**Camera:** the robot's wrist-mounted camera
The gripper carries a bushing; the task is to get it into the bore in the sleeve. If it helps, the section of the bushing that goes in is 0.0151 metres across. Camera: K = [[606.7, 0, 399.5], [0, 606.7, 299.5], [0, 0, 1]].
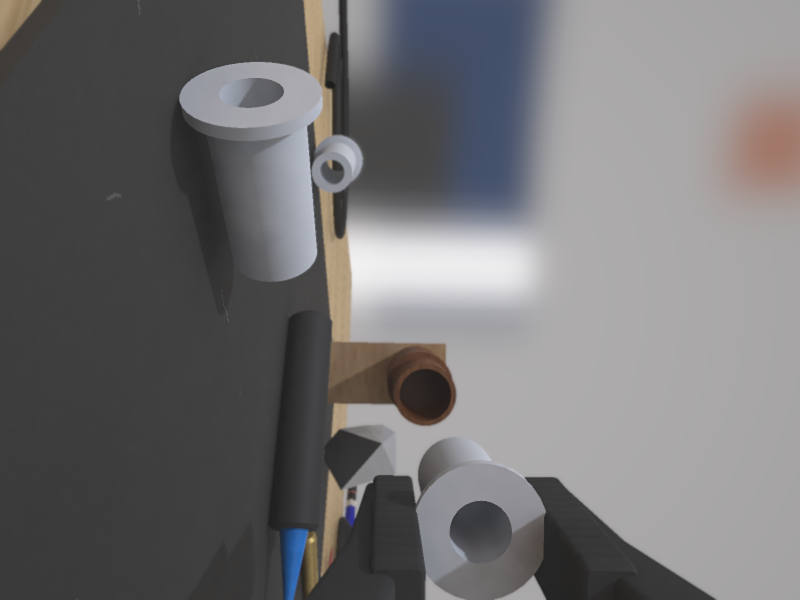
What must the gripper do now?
Shift the bushing 4 mm up in the image. Then push it straight in.
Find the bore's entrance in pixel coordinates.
(425, 394)
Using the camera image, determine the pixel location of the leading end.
(455, 474)
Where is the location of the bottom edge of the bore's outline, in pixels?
(425, 421)
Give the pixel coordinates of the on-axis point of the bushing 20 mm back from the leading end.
(470, 507)
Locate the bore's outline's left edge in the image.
(399, 394)
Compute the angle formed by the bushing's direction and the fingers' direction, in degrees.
2.8
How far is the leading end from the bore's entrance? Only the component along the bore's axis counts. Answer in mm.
Hard to tell when looking along the axis: probably 63 to 85 mm. A side view would help.
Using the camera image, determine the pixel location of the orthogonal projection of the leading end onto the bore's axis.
(454, 453)
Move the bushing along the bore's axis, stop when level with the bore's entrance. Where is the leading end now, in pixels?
(425, 407)
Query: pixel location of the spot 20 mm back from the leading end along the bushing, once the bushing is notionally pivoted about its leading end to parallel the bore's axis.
(470, 507)
